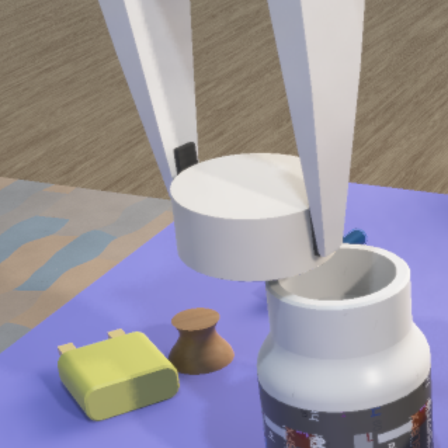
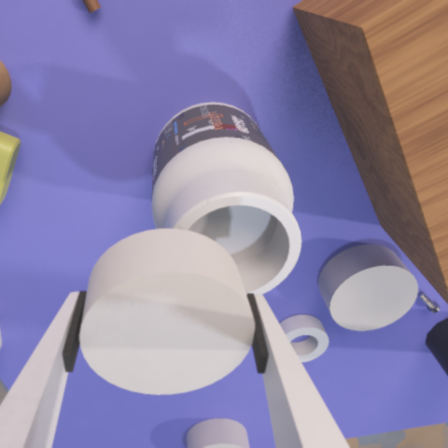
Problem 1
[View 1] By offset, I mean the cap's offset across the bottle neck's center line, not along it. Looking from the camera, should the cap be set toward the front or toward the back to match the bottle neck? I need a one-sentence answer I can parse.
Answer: It should be set toward the front.

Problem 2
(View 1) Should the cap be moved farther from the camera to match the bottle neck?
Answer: No

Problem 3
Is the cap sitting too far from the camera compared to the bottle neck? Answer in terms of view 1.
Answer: Yes

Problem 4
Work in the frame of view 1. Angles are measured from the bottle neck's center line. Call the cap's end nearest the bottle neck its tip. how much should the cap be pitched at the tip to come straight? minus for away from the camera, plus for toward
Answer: +2°

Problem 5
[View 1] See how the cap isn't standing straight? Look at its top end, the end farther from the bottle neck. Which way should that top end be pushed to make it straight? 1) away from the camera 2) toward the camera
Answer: 1

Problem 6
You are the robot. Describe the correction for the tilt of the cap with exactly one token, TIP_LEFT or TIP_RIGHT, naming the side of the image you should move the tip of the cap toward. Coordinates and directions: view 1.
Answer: TIP_RIGHT

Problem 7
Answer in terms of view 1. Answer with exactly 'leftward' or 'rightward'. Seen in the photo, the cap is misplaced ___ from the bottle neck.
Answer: leftward

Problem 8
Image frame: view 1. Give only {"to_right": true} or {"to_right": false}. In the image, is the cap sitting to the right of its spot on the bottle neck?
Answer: {"to_right": false}
